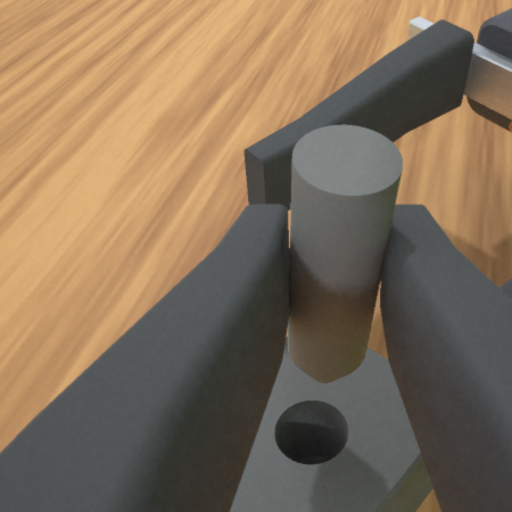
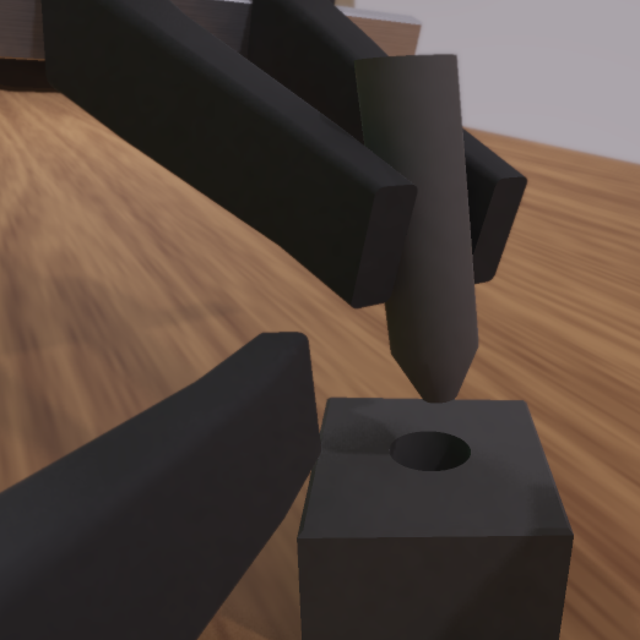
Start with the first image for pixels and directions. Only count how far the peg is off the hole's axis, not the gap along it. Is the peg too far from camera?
Yes

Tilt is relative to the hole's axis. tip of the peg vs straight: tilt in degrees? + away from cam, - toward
+7°

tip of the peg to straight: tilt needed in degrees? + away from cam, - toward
-7°

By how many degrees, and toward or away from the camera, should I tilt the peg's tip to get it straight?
7 degrees, toward the camera.

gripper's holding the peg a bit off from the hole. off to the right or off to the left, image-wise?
to the right

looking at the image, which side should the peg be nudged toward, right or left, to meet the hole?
left

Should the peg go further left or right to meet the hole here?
left

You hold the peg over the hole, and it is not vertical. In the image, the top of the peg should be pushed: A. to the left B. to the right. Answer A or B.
A

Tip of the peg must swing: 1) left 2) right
2
